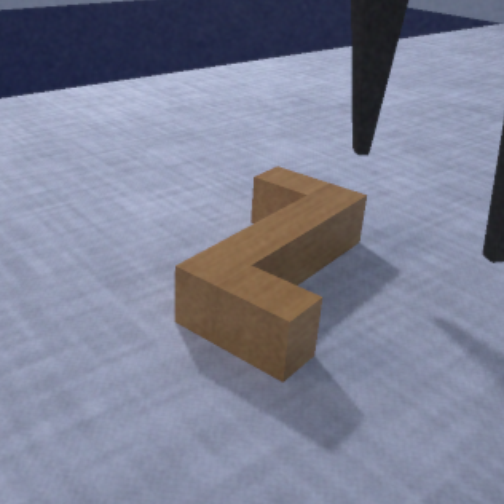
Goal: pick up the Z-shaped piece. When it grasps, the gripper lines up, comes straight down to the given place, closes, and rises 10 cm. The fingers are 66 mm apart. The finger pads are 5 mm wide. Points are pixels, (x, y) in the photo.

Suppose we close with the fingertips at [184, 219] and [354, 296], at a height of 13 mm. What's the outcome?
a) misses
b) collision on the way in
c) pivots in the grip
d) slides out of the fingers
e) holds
e
